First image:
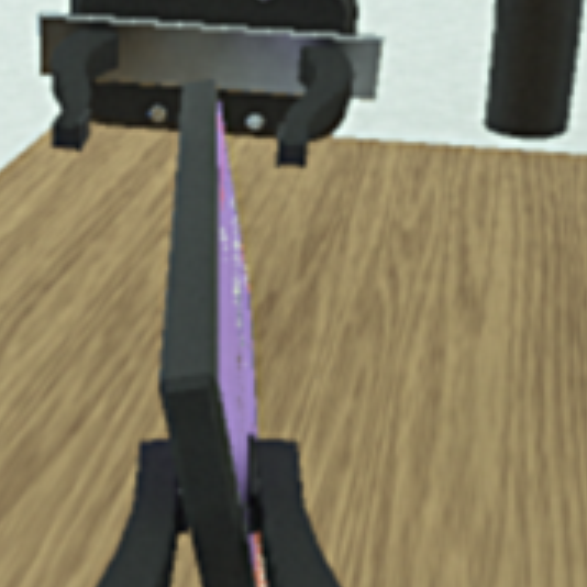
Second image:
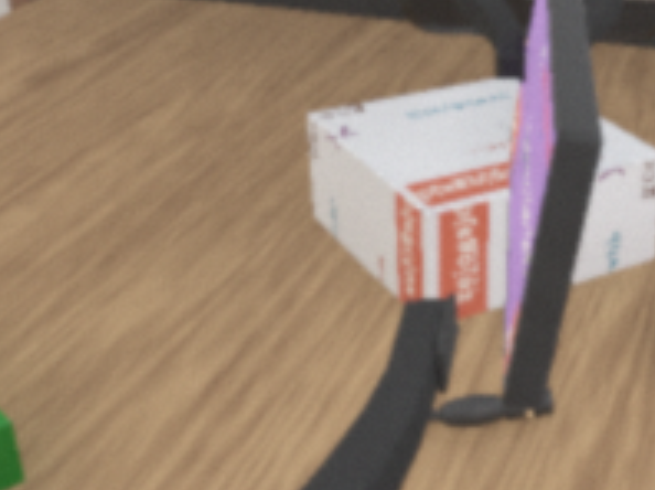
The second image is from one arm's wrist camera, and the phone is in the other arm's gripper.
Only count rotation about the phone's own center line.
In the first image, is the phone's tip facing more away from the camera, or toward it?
away

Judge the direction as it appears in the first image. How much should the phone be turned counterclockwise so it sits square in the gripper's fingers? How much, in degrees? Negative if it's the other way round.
-9

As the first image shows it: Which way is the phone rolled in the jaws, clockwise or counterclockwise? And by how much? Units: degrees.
counterclockwise, 9°

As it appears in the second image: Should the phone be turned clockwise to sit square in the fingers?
no
